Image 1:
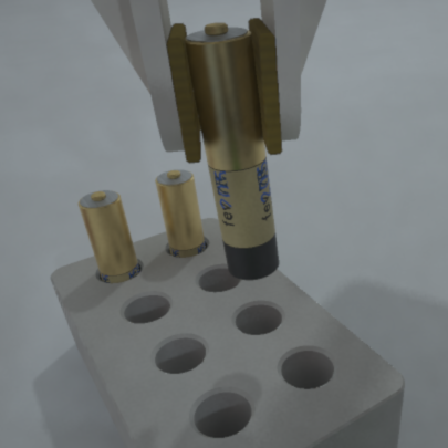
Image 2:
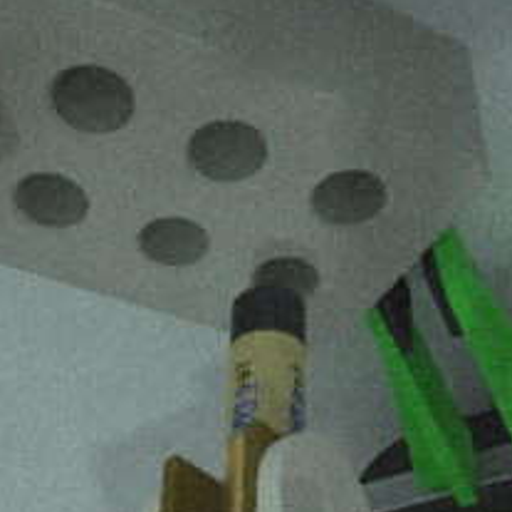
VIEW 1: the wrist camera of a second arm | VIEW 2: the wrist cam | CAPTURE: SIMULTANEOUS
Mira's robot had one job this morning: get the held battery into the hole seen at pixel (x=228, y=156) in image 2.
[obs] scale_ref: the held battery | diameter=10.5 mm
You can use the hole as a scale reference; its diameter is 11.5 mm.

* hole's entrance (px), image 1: x=258, y=317
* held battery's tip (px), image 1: x=253, y=266
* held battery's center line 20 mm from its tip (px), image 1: x=239, y=176
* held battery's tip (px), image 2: x=269, y=306
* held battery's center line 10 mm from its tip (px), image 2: x=267, y=365
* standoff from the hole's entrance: 21.5 mm
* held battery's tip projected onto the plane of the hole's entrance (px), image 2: x=267, y=195
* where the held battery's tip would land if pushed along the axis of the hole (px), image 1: x=262, y=343
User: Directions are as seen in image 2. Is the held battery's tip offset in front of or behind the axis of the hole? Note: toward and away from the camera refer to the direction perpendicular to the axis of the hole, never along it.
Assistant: behind
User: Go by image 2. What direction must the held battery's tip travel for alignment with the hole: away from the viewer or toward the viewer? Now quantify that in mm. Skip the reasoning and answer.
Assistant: 7.6 mm toward
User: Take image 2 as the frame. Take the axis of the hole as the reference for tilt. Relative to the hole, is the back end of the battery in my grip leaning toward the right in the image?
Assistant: No
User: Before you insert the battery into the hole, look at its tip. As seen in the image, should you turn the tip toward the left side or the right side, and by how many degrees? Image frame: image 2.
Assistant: The left side, 2 degrees
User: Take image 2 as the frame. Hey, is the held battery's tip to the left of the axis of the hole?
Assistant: no
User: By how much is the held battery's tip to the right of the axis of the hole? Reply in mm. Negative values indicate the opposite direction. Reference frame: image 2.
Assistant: 5.9
